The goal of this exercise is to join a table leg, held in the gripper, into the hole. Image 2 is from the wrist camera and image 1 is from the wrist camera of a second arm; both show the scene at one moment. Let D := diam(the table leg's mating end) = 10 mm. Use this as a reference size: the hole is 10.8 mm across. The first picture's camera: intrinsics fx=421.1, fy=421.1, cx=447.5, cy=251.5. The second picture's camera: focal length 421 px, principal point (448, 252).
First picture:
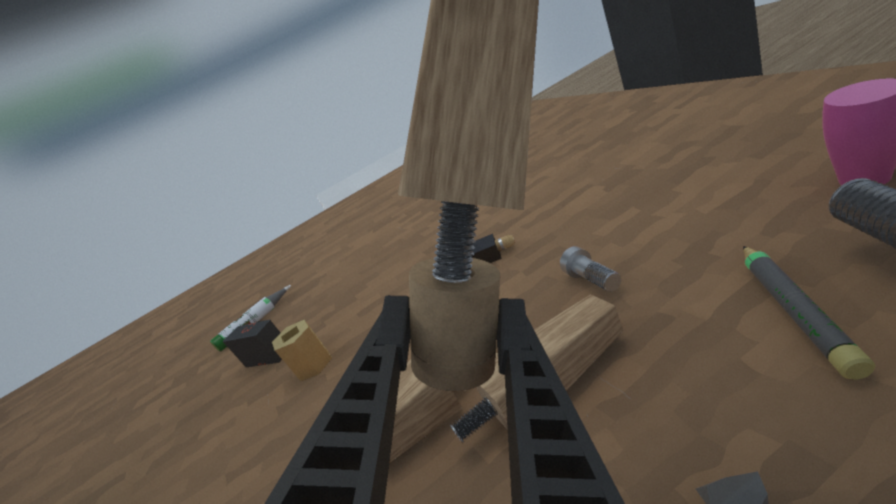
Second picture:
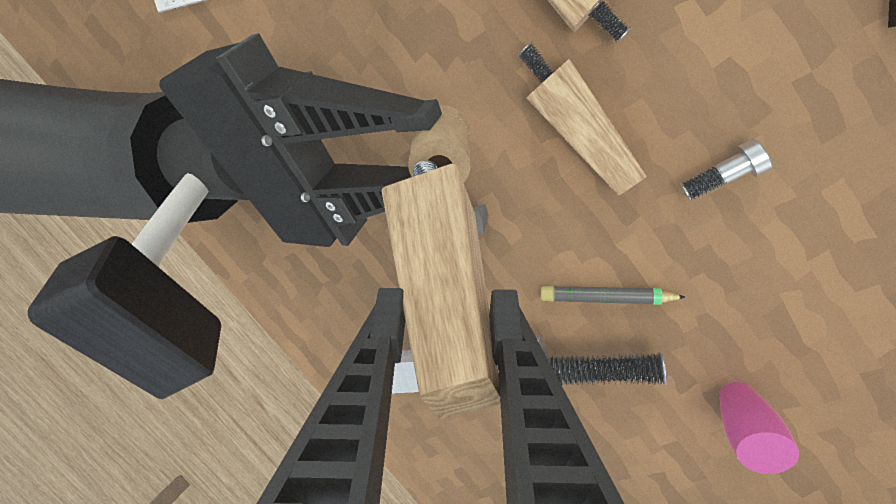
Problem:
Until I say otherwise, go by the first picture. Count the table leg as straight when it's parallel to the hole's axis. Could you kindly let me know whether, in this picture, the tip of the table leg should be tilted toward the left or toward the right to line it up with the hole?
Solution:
The tip should be tilted toward the right.
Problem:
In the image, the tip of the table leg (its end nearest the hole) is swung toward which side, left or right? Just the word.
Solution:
left
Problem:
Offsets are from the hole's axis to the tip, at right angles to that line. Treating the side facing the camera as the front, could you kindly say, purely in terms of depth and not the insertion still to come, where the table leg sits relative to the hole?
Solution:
In front of it
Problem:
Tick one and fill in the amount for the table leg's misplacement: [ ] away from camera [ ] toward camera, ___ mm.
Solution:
Toward camera, 5.6 mm
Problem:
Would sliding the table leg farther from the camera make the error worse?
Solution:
No
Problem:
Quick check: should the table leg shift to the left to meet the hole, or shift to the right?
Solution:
It should shift to the right.
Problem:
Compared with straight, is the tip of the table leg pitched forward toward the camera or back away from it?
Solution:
The tip is pitched forward toward the camera.
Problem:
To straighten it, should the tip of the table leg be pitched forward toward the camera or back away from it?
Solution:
The tip should be pitched back away from the camera.
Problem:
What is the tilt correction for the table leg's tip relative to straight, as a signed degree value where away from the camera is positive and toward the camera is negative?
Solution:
+7°
